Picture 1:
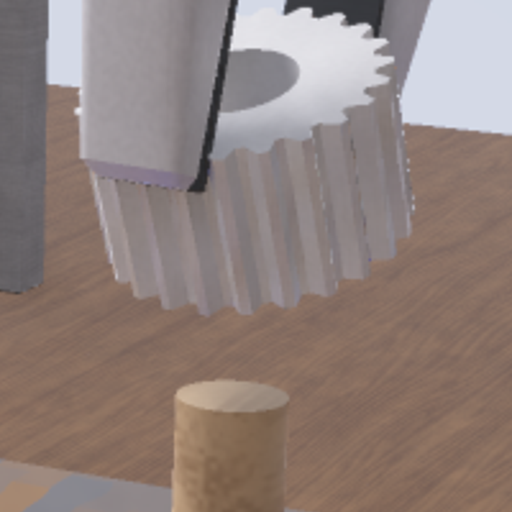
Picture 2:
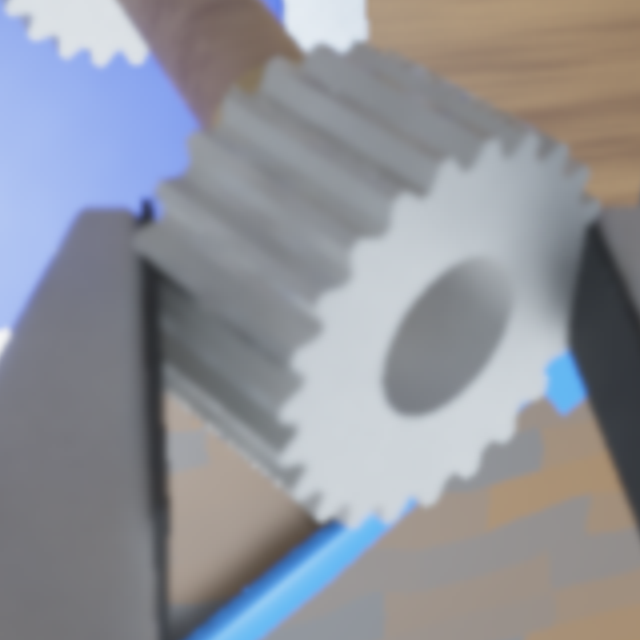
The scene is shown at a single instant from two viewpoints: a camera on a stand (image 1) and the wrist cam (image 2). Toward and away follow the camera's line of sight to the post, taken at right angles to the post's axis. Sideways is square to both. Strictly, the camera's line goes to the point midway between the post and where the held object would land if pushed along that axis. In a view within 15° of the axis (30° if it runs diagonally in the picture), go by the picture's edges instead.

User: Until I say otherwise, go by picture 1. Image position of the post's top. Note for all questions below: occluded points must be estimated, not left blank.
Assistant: [232, 396]
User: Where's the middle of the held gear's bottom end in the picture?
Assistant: [260, 231]
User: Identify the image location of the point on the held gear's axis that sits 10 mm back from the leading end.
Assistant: [245, 145]
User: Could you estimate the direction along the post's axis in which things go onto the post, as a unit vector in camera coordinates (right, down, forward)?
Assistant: [-0.04, 0.96, 0.29]
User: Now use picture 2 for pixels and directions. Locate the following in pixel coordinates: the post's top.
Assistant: [276, 120]
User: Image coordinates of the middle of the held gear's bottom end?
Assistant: [287, 228]
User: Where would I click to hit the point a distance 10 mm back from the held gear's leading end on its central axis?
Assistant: [377, 289]
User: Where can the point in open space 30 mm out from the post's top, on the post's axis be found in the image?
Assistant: [421, 313]
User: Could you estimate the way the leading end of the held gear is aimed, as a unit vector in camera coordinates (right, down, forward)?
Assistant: [-0.59, -0.43, 0.68]
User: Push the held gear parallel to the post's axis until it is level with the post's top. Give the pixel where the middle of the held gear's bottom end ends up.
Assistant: [219, 130]
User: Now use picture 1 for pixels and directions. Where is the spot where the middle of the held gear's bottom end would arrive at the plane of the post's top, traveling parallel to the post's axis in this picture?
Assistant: [253, 384]
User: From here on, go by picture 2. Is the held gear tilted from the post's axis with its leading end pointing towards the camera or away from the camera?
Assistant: towards
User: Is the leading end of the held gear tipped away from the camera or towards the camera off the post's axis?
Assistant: towards
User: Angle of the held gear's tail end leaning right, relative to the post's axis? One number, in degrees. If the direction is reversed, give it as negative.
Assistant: 17
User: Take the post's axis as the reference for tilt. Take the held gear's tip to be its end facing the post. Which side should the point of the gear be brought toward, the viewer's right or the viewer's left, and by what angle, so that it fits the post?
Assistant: The viewer's right, 17°
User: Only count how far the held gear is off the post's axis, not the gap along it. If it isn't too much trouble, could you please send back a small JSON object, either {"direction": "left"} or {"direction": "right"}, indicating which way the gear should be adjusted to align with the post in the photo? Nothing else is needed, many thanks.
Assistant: {"direction": "right"}
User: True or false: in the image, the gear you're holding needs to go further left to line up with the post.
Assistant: False
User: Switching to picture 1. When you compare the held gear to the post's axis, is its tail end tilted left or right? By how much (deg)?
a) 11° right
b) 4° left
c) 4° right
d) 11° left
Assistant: d
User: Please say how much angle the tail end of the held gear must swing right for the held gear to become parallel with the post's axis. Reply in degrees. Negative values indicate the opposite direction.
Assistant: 11
